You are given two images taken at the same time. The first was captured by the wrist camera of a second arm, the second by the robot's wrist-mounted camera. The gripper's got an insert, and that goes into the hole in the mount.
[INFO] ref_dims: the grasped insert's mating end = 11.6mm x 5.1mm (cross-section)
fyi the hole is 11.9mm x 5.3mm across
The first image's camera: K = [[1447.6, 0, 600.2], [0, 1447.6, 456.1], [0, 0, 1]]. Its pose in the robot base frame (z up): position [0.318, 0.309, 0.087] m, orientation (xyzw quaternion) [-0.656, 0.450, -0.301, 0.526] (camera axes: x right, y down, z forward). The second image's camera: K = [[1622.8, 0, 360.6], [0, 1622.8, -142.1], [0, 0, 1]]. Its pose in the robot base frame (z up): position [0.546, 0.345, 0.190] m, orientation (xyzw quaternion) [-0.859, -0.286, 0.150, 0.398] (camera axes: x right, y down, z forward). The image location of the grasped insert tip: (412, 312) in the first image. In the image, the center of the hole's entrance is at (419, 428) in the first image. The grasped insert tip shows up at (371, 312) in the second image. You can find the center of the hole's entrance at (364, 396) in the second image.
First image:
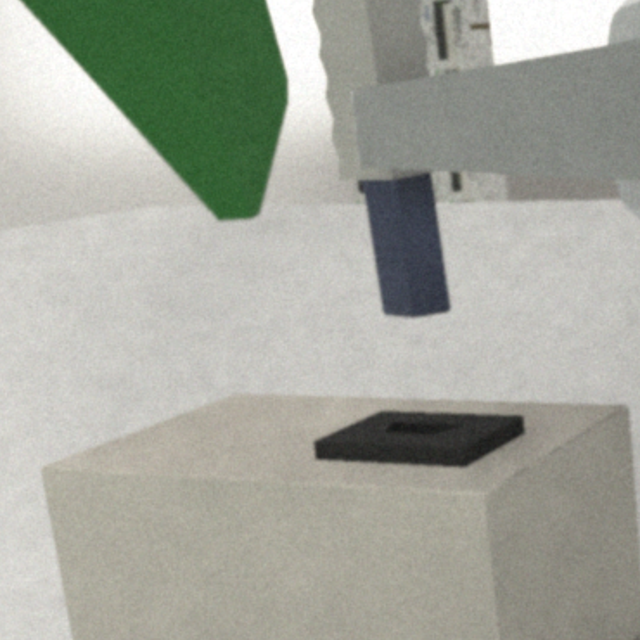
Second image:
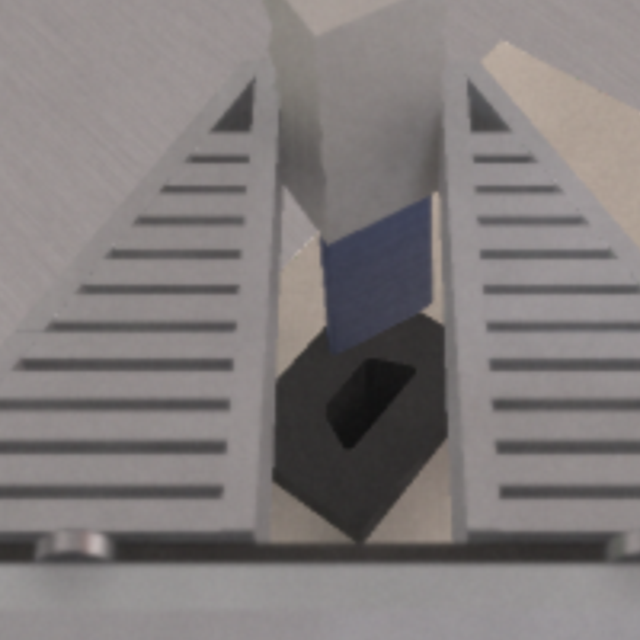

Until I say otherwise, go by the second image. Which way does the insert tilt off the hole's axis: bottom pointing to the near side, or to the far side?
near side
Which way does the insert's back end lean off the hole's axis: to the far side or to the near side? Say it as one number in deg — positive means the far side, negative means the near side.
+2.2
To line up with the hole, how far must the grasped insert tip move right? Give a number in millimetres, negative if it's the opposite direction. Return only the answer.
-1.1
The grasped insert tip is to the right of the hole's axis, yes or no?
yes
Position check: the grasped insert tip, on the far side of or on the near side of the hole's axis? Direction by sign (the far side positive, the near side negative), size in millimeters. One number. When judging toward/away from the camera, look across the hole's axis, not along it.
-1.0
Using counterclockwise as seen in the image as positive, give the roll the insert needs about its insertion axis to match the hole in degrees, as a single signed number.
21.9
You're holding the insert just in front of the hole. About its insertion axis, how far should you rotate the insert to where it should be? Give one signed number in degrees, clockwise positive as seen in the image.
-21.9°
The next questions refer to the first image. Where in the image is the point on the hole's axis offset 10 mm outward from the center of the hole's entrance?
(411, 358)
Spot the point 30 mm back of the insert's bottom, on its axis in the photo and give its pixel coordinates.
(378, 90)
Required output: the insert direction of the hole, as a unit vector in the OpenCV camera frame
[0.08, 0.96, 0.27]
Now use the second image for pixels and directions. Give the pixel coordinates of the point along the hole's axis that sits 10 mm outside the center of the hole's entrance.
(361, 340)
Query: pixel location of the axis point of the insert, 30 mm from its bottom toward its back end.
(359, 95)
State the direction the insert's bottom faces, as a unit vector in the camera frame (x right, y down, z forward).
[0.04, 0.79, 0.61]
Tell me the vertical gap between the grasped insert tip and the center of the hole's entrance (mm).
16.1 mm
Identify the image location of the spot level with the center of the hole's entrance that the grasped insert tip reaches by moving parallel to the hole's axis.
(375, 404)
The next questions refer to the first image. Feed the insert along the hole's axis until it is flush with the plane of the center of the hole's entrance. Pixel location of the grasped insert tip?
(425, 425)
